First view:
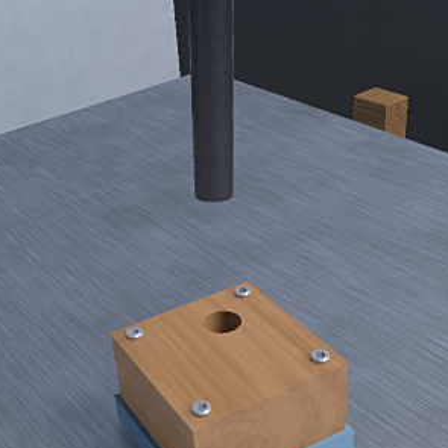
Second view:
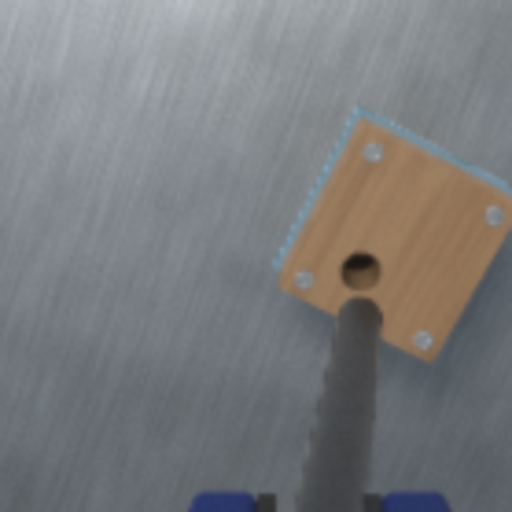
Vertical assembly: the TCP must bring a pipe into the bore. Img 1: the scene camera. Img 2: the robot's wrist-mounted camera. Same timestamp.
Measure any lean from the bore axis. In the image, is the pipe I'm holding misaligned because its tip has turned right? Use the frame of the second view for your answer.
Yes
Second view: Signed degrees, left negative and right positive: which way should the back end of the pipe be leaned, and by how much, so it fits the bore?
+5°
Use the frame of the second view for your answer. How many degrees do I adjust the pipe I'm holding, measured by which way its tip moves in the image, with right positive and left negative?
-5°
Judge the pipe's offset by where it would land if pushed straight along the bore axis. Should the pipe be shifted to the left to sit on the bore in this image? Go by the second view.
No
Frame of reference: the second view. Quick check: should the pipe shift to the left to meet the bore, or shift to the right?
It should shift to the right.
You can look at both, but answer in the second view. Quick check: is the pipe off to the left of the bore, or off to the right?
It's off to the left.
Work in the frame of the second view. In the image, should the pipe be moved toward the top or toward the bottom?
Top
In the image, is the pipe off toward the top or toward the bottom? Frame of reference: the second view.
Bottom
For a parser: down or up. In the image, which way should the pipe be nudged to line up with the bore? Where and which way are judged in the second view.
up
